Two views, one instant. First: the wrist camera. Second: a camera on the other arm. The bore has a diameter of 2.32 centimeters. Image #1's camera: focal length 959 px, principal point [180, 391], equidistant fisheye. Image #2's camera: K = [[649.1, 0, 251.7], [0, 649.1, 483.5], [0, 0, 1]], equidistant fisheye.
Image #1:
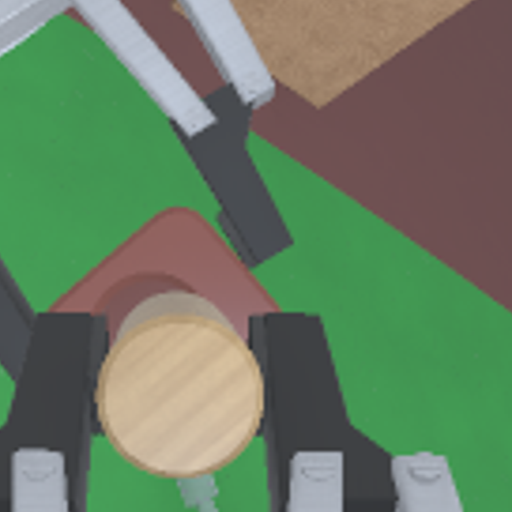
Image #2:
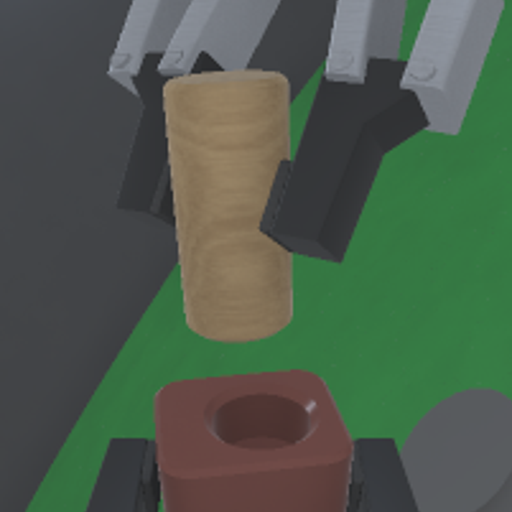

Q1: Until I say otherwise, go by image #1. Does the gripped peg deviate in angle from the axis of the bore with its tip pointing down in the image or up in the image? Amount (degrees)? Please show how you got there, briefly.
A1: Tip at [176, 352]
50 mm back along its center line: [180, 396]
If it were straight, that would be at [175, 408]
The difference has a component of 12.2 px up in the image
At about 7.15 px/mm, that's 12.2 / 7.15 = 1.7 mm
Its rear end leans asin(1.7 / 50) = 2° that way, so its tip points down in the image
Final answer: Down, 2°
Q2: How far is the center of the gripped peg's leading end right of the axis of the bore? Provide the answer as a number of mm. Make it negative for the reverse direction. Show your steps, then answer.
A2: Tip at [176, 352], bore at [151, 335]
Gap along the axis ≈ 23.1 mm
Pushed straight in, it lands at [176, 335]
Its miss has a component of 25.3 px right
Scale that way ≈ 4.72 px/mm
Offset = 25.3 / 4.72 = 5.4 mm
Final answer: 5.4
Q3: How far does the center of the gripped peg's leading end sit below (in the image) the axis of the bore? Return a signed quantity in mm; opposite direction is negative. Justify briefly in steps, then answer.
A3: Tip at [176, 352], bore at [151, 335]
Gap along the axis ≈ 23.1 mm
Pushed straight in, it lands at [176, 335]
Its miss has a component of 0.7 px up in the image
Scale that way ≈ 4.67 px/mm
Offset = 0.7 / 4.67 = 0.1 mm
Final answer: -0.1
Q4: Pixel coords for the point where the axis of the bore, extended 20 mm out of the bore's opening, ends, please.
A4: [148, 350]
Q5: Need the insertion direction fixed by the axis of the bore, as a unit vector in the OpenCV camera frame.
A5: [0.00, -0.20, 0.98]
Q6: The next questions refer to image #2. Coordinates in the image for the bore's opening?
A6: [261, 413]
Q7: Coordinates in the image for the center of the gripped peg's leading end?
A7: [239, 319]
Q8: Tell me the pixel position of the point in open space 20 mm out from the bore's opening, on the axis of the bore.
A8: [261, 337]
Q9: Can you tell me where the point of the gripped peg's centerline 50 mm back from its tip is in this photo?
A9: [225, 86]
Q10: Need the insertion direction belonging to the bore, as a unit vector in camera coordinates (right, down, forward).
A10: [0.01, 0.76, 0.65]
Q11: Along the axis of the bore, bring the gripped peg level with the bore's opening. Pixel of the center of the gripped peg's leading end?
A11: [241, 407]
